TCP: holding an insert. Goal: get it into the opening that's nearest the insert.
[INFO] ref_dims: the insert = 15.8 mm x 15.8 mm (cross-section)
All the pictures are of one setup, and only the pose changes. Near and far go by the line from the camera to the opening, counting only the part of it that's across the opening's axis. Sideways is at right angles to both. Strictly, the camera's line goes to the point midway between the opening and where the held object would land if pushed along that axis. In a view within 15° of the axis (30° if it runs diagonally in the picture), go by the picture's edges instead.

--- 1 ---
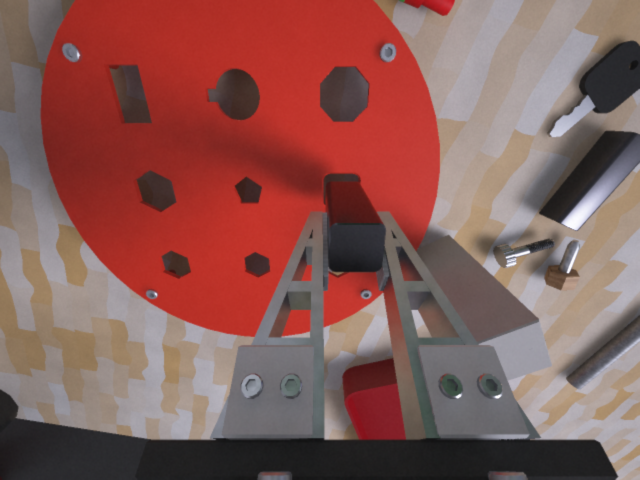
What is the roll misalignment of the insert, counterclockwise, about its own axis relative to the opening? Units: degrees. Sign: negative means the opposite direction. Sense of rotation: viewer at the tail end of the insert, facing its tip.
0
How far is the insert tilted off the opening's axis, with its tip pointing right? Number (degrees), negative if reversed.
0
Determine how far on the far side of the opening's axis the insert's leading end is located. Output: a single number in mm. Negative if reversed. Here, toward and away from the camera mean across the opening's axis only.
0.0
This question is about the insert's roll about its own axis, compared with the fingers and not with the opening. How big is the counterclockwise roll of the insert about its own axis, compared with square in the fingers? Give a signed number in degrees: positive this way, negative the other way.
0
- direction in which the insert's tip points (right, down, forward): [0.00, -0.43, 0.90]

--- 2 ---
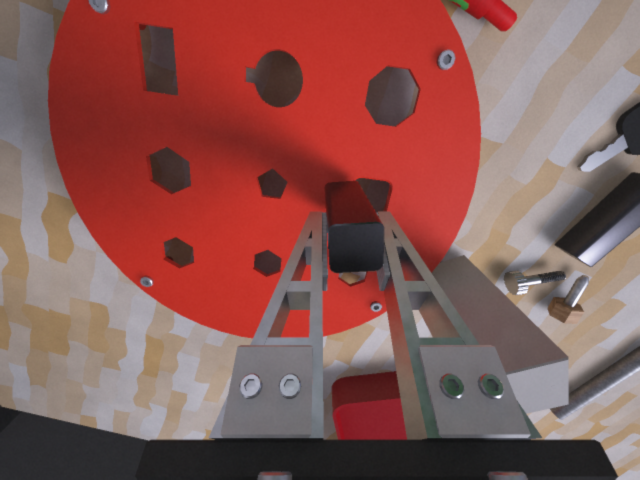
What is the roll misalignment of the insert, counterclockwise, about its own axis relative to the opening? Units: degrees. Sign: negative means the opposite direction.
12
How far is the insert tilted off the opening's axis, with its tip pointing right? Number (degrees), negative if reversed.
0
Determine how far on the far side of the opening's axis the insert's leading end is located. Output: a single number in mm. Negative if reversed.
-6.5
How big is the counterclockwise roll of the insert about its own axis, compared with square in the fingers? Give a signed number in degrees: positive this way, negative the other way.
4
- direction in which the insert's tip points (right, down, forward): [0.00, -0.43, 0.90]

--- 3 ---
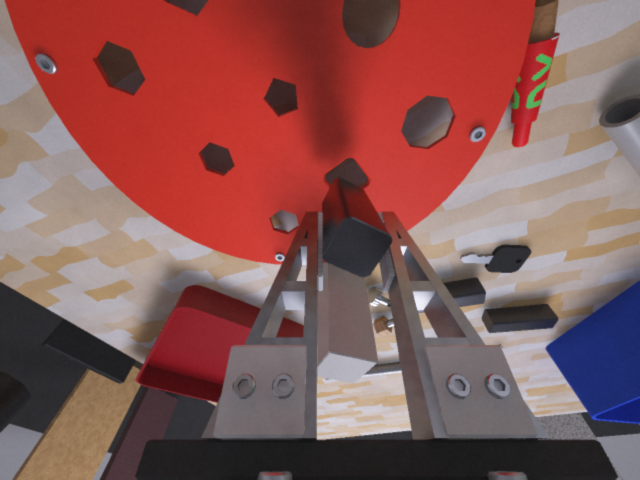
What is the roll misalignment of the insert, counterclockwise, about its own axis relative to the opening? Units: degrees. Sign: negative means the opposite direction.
26
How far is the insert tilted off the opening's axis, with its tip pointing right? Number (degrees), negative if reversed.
-3
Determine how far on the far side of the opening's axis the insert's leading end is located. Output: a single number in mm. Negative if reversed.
1.8
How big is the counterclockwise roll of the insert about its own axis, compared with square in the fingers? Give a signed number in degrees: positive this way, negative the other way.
-26
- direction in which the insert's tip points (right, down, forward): [0.00, -0.43, 0.90]

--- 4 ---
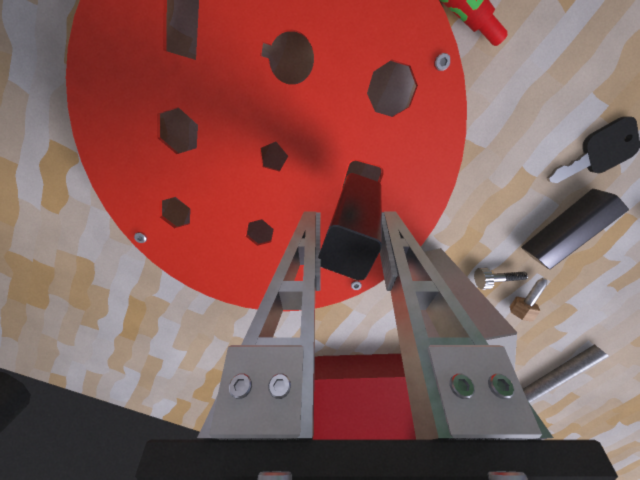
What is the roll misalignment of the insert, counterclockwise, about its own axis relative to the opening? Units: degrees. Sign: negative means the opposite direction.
-2
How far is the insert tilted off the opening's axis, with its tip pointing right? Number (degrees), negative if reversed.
12
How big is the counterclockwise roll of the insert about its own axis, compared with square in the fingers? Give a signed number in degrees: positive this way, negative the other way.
-16
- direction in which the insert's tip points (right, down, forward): [0.19, -0.50, 0.84]

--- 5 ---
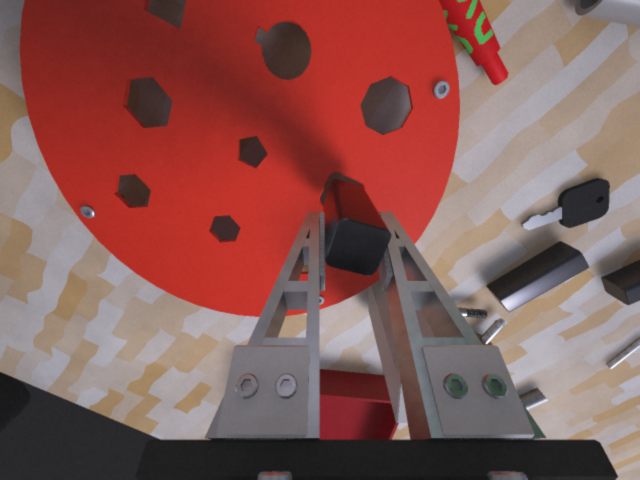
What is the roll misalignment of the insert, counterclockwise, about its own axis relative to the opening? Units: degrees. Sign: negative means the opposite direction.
9
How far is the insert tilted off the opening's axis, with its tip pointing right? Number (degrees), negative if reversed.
0
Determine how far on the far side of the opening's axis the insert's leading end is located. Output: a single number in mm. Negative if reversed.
-0.3
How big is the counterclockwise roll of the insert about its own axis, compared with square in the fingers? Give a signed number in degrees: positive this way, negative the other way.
-16
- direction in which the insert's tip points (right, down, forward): [0.00, -0.43, 0.90]

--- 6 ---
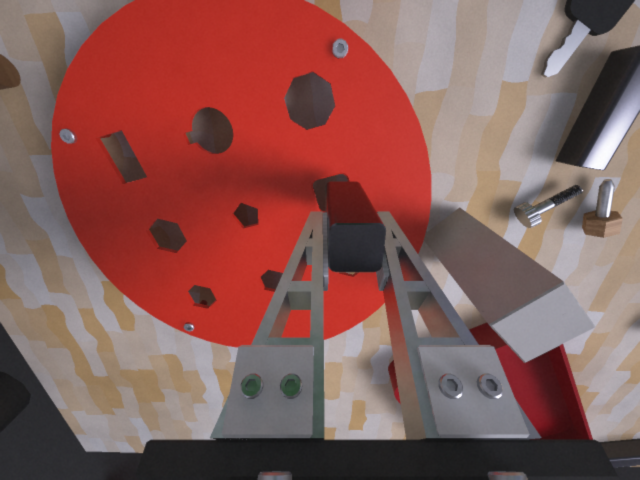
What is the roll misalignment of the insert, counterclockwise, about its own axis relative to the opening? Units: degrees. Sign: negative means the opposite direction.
-15
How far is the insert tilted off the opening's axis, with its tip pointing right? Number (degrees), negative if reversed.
-1
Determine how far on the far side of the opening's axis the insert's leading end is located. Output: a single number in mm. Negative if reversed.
-0.5
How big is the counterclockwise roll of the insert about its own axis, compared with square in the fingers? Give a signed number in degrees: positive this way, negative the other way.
0
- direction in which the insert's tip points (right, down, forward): [0.00, -0.43, 0.90]

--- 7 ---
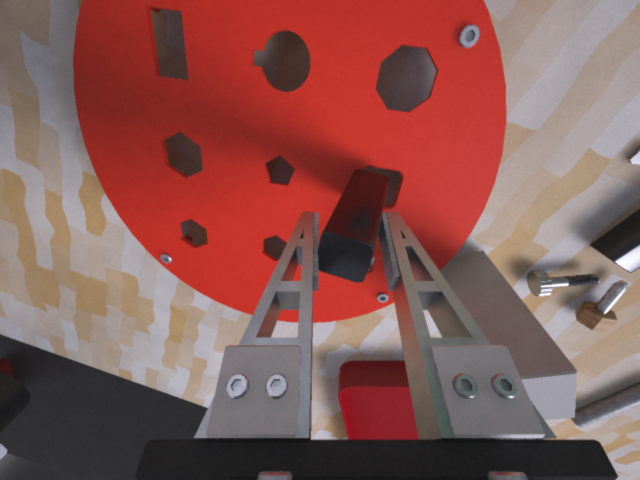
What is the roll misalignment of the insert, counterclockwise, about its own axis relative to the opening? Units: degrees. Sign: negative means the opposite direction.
-2
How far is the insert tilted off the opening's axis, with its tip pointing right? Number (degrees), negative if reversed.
11
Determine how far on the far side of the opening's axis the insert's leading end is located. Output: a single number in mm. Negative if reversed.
-1.8
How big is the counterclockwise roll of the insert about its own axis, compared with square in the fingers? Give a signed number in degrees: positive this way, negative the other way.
-8
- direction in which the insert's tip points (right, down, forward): [0.29, -0.56, 0.77]

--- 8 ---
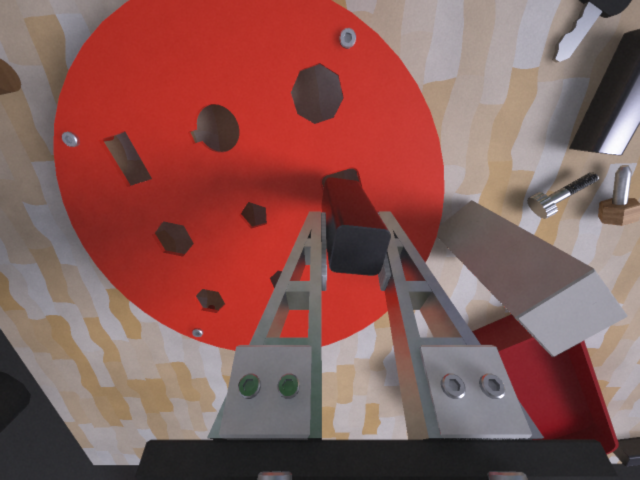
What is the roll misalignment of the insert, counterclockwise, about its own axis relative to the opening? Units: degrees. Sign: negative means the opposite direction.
-25
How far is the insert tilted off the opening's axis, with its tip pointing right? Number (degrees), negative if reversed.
-2
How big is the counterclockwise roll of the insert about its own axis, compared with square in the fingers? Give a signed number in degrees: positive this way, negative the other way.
-8
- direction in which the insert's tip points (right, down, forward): [-0.04, -0.47, 0.88]
